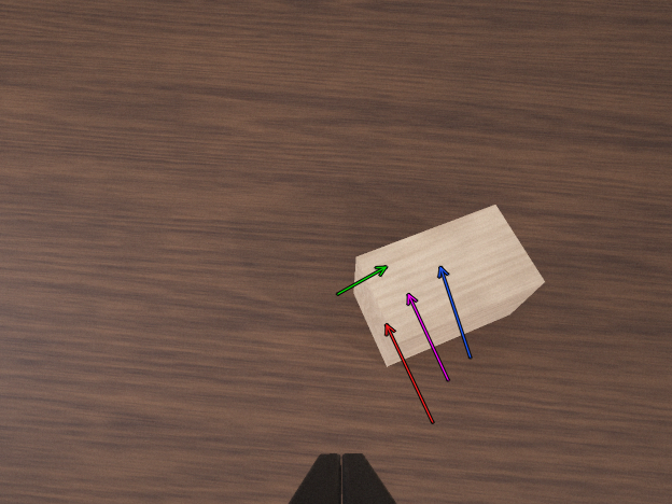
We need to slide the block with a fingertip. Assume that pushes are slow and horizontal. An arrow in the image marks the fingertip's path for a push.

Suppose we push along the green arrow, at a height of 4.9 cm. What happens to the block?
It slides, and turns clockwise by about 10° (seen from above).
